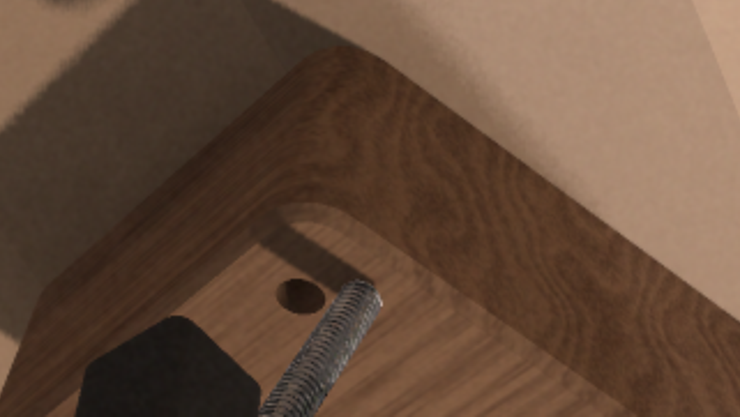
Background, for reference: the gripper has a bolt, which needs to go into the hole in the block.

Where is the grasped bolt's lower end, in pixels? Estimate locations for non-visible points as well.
[361, 298]
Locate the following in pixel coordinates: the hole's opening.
[300, 296]
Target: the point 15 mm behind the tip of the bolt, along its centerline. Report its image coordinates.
[301, 390]
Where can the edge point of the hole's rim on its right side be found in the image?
[325, 302]
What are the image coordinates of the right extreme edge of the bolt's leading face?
[381, 305]
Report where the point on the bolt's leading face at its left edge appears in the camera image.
[342, 291]
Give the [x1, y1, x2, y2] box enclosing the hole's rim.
[275, 278, 325, 314]
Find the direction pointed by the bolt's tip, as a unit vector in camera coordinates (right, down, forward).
[0.30, -0.21, 0.93]
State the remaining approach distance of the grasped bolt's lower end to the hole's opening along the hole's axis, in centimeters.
0.1 cm
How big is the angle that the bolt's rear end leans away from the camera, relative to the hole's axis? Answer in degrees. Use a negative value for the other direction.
-15
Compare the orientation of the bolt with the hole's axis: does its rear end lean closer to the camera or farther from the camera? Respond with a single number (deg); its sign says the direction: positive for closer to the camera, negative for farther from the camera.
15
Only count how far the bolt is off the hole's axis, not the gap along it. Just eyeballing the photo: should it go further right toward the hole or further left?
It should go further left.
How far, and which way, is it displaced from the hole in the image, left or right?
5 mm right
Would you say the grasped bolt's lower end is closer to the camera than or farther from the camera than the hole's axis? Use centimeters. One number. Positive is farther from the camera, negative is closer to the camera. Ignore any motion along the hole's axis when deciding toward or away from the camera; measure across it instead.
-0.2
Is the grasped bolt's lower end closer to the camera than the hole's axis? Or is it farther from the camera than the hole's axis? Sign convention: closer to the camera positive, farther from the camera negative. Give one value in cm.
0.2
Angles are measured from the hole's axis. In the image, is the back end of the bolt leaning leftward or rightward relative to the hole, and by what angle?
Leftward, 14°
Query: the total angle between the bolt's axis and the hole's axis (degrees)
21°
